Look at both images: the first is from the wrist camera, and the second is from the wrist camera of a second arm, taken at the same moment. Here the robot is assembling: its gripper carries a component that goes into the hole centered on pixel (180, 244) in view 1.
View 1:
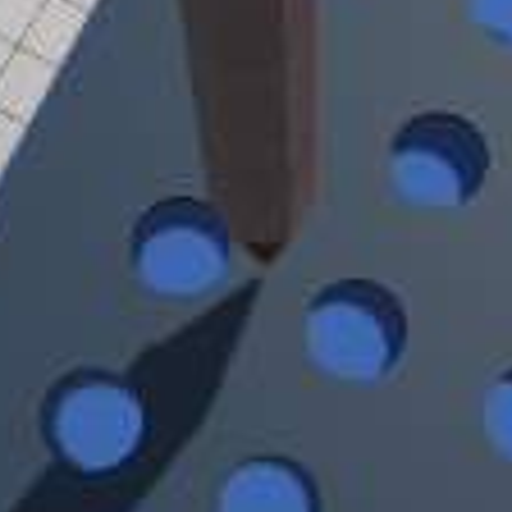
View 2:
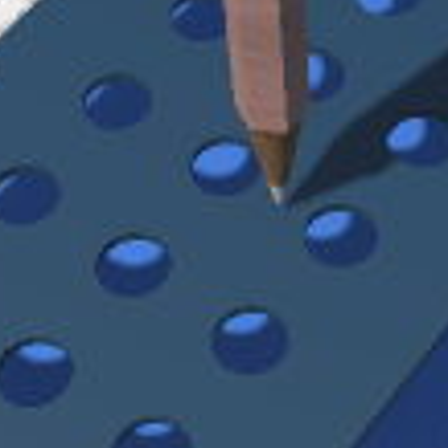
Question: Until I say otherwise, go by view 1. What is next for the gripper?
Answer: Move the component 7.9 mm left and 2.3 mm up in the image. Then guide it straight in.
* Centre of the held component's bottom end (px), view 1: [266, 263]
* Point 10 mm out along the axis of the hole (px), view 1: [175, 215]
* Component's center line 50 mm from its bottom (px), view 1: [252, 73]
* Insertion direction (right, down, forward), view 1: [-0.01, 0.32, 0.95]
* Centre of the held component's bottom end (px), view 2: [280, 200]
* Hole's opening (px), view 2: [340, 234]
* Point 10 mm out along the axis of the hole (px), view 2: [338, 188]
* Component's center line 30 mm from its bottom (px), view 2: [268, 52]
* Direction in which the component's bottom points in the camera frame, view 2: [0.02, 0.66, 0.75]
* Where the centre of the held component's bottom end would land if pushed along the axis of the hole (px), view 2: [280, 210]
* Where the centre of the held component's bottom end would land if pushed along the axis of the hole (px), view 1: [266, 269]
